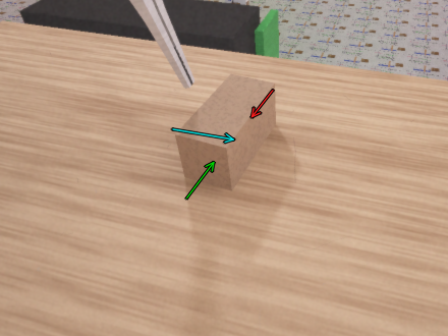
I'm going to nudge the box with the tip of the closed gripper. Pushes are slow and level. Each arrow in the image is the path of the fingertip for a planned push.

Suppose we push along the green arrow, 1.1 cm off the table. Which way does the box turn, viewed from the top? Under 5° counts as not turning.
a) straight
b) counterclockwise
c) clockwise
a
